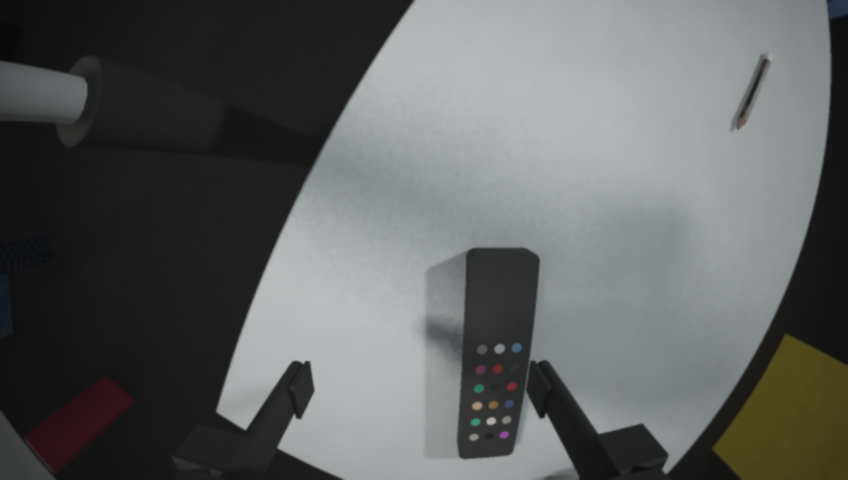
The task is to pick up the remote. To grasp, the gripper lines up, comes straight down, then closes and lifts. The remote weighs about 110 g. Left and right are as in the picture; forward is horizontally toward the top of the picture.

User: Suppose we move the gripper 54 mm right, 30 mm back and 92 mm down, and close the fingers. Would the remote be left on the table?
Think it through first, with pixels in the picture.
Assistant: Open fingertips: [433, 343] and [557, 338]
Their height above the table: 7 mm
Way in: clear.
The fingers overlap it by 11 mm from their tips.
Width at the pads: 45 mm
Once gripped, the pads press on it head-on.
Weight: about 110 g
Center of mass: [494, 367], 20 mm horizontally from the middle of where it's gripped
The pads can hold that.
Answer: No

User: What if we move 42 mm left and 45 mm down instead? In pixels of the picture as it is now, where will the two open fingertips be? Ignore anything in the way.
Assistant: [267, 328] and [427, 334]
